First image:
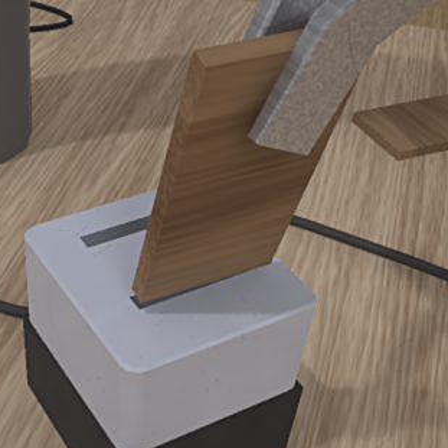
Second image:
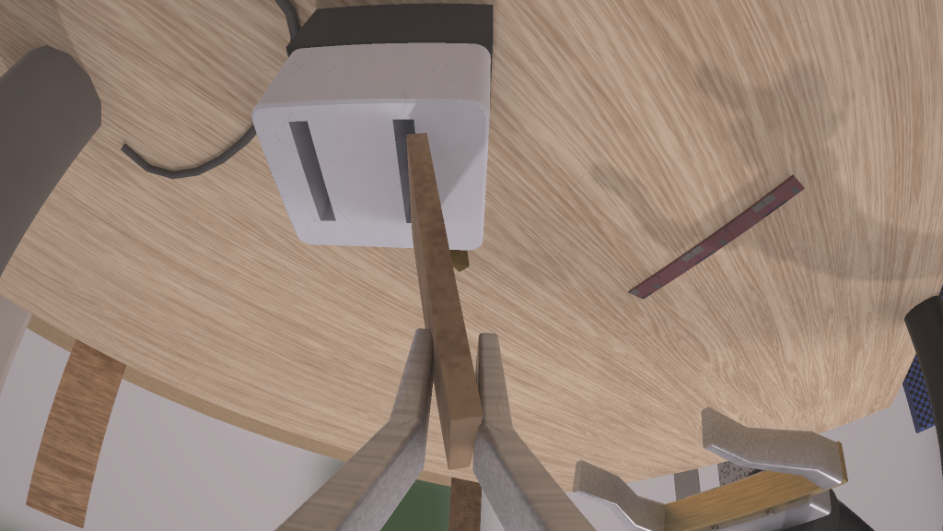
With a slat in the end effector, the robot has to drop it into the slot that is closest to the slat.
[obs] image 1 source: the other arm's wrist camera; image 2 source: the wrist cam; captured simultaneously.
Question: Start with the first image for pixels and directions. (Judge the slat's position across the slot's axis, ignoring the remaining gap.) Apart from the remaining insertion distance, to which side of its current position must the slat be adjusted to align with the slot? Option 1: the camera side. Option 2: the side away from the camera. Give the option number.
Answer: 2
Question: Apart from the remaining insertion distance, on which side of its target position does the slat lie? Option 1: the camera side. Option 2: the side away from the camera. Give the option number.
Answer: 1
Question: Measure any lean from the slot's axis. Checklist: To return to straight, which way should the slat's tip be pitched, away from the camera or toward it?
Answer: The tip should be pitched 10° toward the camera.
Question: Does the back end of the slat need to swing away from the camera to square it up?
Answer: Yes
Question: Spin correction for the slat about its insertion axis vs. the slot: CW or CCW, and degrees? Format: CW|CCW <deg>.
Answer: CCW 2
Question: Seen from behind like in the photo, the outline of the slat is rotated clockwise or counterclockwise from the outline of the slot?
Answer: clockwise
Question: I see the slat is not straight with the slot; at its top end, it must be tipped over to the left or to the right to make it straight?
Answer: It must be tipped to the left.
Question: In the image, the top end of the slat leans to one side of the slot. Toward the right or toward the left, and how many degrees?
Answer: Toward the right, 8°
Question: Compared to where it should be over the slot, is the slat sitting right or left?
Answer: right
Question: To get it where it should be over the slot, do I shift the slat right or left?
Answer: left
